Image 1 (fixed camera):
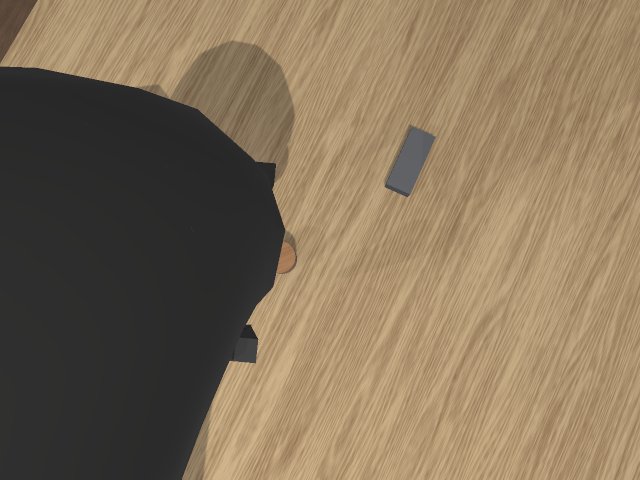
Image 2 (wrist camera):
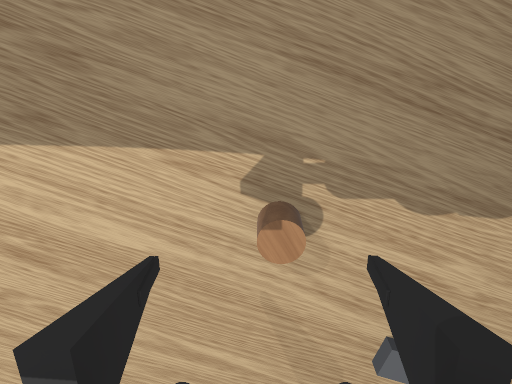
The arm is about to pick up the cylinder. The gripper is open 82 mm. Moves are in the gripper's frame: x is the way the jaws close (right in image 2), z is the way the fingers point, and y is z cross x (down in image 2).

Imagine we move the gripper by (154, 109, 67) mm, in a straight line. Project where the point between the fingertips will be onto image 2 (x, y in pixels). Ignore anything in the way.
(499, 354)

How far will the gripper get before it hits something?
About 175 mm
